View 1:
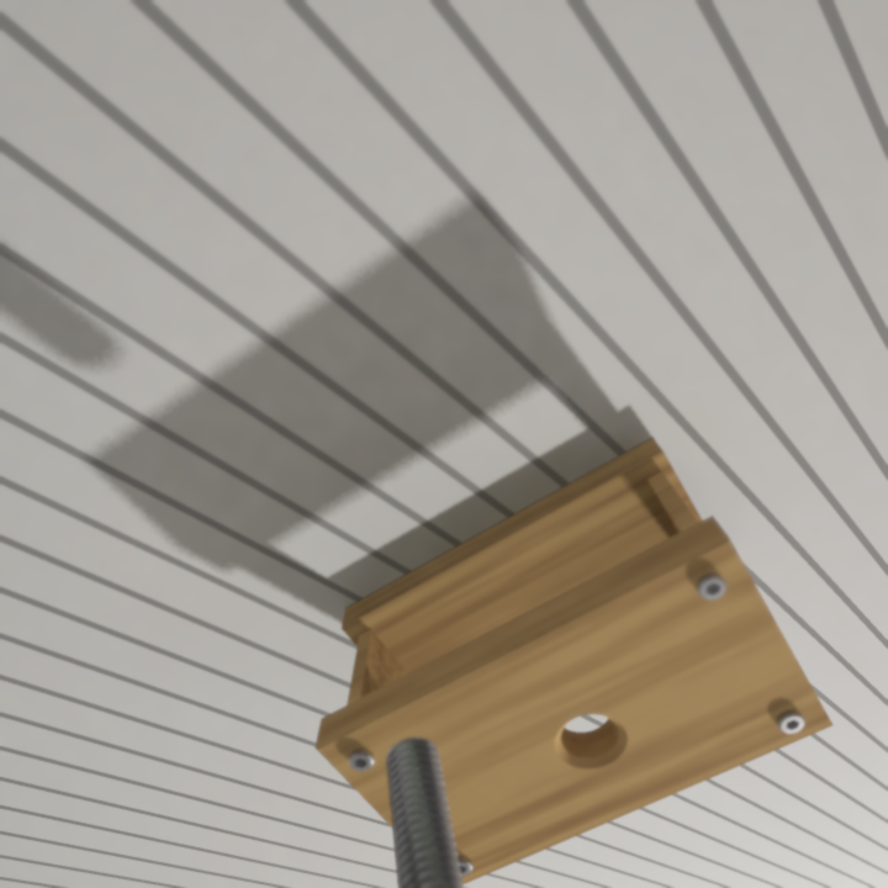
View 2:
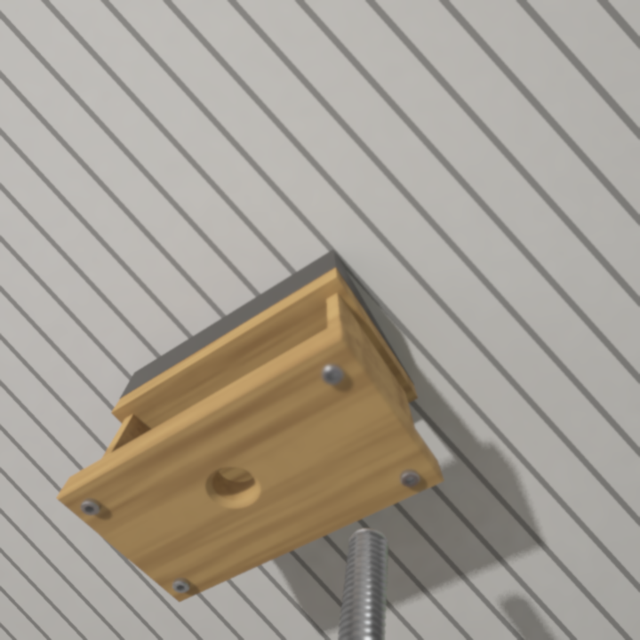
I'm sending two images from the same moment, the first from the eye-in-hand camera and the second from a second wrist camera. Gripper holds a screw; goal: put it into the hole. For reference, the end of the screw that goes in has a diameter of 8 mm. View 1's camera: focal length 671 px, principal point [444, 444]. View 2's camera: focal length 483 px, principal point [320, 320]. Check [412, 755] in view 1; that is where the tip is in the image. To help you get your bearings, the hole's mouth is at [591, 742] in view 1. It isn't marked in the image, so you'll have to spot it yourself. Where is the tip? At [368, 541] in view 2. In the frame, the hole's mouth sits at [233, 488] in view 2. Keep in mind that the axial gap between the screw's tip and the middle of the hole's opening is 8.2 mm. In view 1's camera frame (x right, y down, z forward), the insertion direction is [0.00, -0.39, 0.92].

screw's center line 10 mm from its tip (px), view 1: [420, 816]
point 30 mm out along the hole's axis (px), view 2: [201, 631]
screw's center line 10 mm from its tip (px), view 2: [365, 586]
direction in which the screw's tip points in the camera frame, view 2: [0.15, -0.42, 0.89]
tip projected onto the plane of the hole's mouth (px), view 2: [365, 509]
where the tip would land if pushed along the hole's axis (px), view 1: [414, 712]

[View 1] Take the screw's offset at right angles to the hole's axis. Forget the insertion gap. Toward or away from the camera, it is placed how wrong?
Too much toward the camera

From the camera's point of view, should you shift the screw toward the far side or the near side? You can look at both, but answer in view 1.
The far side

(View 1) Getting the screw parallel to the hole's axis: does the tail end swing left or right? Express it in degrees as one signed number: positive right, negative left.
-9
